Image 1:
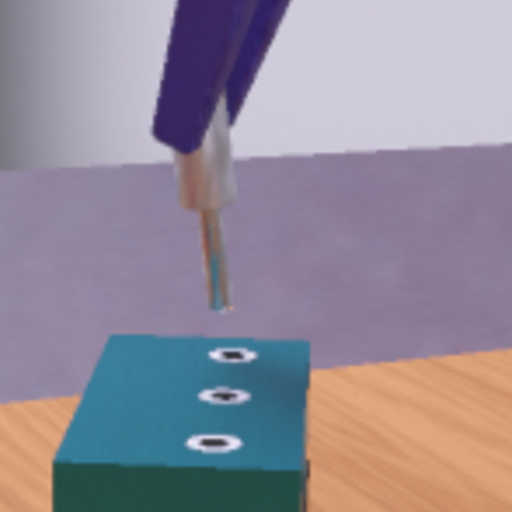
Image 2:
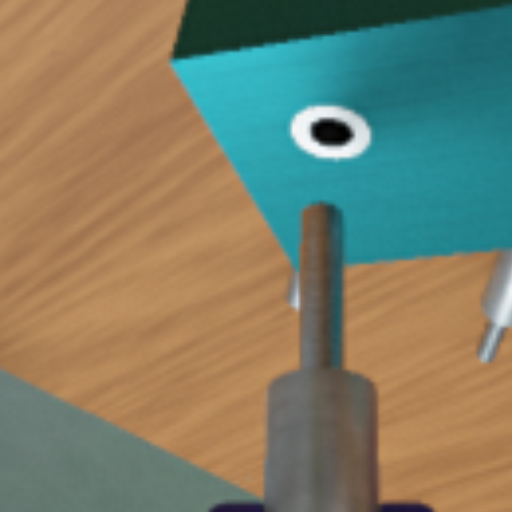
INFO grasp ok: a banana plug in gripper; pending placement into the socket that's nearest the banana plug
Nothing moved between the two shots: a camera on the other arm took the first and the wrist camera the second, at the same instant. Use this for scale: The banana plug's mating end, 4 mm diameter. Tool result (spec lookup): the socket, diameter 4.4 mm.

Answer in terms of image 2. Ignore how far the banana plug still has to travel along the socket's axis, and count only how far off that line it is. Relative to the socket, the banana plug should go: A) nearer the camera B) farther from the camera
A

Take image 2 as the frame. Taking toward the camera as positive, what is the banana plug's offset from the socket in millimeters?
-2.2 mm

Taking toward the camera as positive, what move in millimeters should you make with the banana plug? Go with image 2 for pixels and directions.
2.2 mm

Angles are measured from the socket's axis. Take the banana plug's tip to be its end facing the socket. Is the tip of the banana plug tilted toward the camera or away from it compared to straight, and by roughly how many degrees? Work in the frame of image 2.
Toward the camera, 5°

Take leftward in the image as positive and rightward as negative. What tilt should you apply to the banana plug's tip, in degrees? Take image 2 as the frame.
-7°
